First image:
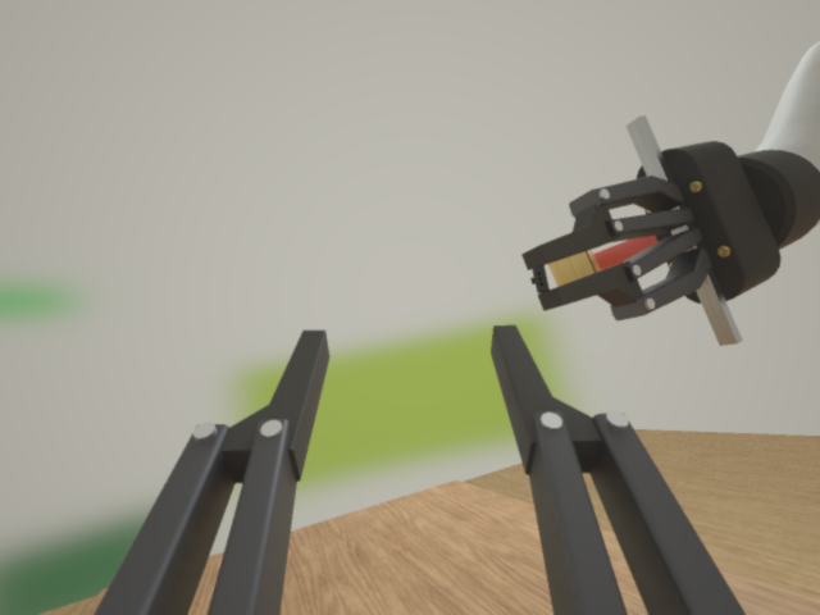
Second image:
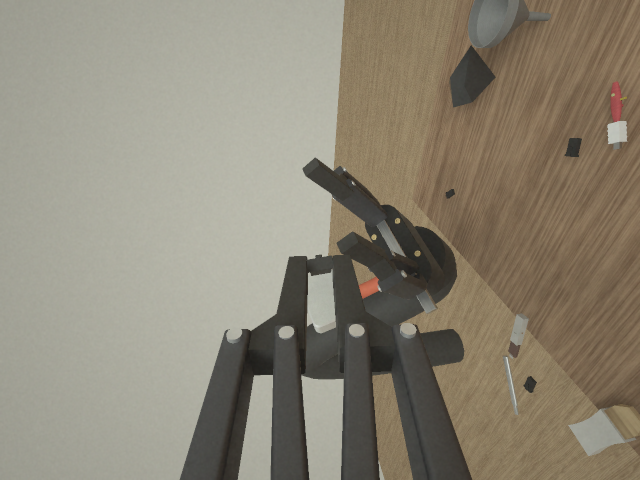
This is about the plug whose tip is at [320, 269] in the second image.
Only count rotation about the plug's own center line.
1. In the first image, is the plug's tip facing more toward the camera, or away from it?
toward
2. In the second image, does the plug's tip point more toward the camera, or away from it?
away
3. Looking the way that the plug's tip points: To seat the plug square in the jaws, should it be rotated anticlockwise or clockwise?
clockwise
